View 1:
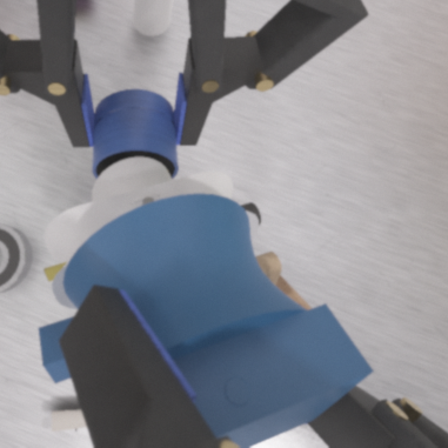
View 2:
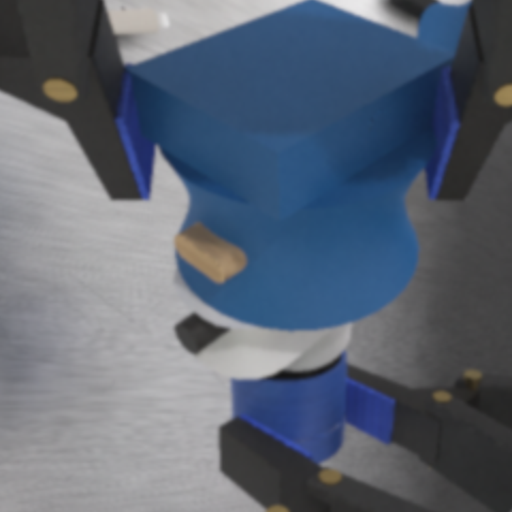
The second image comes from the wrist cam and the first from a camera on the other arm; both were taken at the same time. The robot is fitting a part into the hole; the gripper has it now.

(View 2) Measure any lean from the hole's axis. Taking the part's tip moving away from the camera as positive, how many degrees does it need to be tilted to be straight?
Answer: -23°

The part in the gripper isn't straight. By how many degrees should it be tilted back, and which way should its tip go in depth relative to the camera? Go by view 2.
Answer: 23°, tip toward the camera

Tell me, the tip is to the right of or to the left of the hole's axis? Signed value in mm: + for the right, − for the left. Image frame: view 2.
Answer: 2.4

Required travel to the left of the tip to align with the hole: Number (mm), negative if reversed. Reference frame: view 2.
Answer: 2.4

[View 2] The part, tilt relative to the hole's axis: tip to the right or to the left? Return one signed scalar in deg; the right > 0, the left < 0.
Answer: 0
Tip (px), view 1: (130, 186)
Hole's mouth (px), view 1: (135, 171)
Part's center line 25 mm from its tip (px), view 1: (155, 248)
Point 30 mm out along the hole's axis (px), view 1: (137, 259)
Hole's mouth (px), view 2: (288, 354)
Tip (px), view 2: (298, 331)
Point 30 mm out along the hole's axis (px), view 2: (287, 239)
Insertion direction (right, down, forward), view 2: [-0.02, 0.95, 0.32]
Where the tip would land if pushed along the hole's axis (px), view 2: (298, 354)
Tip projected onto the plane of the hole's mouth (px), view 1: (130, 169)

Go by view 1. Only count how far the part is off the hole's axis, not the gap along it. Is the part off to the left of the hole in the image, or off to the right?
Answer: It's off to the left.
